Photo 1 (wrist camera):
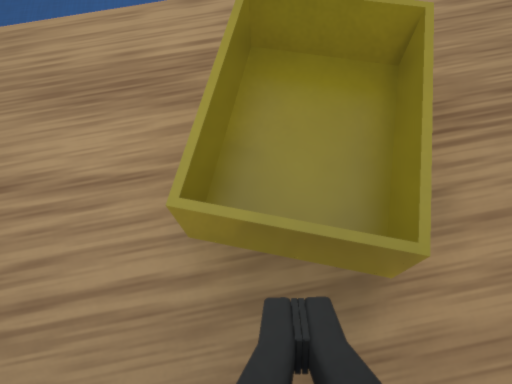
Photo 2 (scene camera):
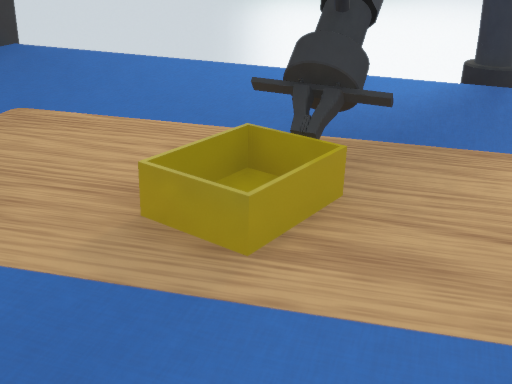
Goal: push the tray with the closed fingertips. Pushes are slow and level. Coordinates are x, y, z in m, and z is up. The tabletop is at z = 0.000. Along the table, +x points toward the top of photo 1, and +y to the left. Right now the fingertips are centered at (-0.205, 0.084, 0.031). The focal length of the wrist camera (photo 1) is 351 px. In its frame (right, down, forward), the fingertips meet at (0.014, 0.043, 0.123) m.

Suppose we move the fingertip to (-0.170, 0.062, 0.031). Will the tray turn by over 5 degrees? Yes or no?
Yes
